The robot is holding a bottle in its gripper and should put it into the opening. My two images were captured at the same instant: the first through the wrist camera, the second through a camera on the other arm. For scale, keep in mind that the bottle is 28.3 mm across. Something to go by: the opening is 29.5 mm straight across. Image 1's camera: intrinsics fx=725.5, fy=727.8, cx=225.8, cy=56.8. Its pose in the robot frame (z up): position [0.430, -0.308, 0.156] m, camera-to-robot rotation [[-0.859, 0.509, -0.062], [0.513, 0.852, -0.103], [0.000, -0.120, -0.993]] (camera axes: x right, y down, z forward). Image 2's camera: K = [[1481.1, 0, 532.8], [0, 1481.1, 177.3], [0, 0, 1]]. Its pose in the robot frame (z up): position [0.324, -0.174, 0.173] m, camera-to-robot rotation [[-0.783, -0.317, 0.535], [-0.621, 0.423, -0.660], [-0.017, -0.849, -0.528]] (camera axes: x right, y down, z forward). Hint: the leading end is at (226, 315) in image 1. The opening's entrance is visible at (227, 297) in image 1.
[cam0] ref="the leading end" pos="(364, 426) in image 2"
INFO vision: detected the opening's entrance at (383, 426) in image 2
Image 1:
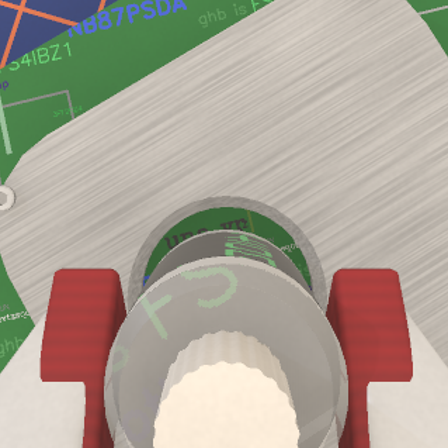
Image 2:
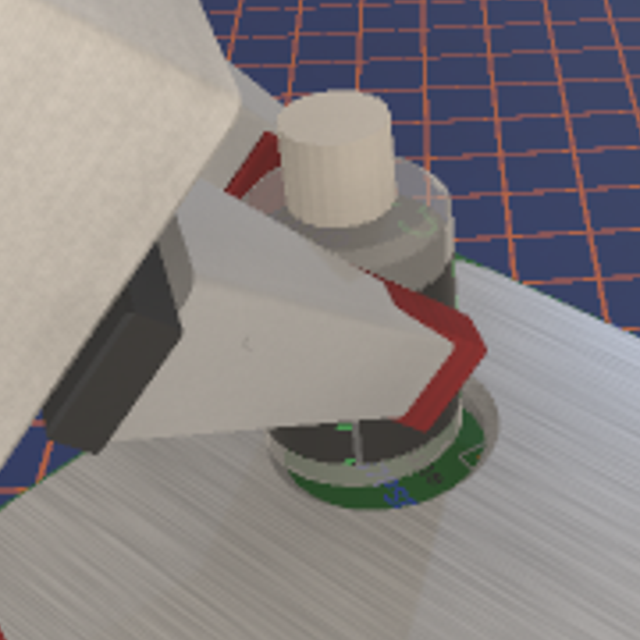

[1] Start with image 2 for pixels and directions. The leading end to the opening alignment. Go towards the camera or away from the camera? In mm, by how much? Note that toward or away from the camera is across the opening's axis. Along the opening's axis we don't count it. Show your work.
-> Leading end at (364, 426), opening at (383, 426)
Gap along the axis ≈ 0.8 mm
Pushed straight in, it lands at (365, 430)
Its miss has a component of 1.8 px towards the camera
Scale that way ≈ 4.63 px/mm
Offset = 1.8 / 4.63 = 0.4 mm
So: 0.4 mm away
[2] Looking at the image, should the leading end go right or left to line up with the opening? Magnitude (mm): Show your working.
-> Leading end at (364, 426), opening at (383, 426)
Gap along the axis ≈ 0.8 mm
Pushed straight in, it lands at (365, 430)
Its miss has a component of 18.5 px left
Scale that way ≈ 7.01 px/mm
Offset = 18.5 / 7.01 = 2.6 mm
So: 2.6 mm right
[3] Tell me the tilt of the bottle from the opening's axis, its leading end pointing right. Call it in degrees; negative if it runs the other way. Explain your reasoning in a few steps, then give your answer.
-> Leading end at (364, 426)
50 mm back along its center line: (334, 123)
If it were straight, that would be at (334, 123)
The difference has a component of 0.0 px left
At about 8.04 px/mm, that's 0.0 / 8.04 = 0.0 mm
Its rear end leans asin(0.0 / 50) = 0° that way
So: 0
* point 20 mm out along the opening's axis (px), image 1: (227, 327)
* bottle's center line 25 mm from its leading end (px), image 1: (226, 359)
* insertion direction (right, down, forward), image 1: [0.00, 0.12, 0.99]
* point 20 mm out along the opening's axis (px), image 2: (373, 315)
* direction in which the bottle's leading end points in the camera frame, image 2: [0.02, 0.85, 0.53]
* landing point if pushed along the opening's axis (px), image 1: (226, 314)
